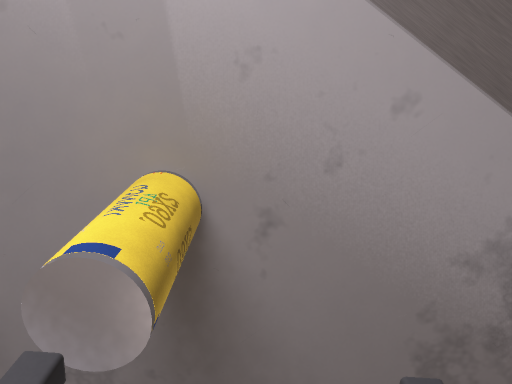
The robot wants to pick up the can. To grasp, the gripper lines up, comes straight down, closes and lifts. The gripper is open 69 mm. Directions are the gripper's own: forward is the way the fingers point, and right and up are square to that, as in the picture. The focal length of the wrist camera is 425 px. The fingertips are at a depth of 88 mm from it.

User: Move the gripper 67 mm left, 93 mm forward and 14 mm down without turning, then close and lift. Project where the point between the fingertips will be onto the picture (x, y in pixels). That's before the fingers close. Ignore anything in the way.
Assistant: (92, 239)

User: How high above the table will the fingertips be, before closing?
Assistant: 115 mm

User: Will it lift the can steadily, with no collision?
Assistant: No
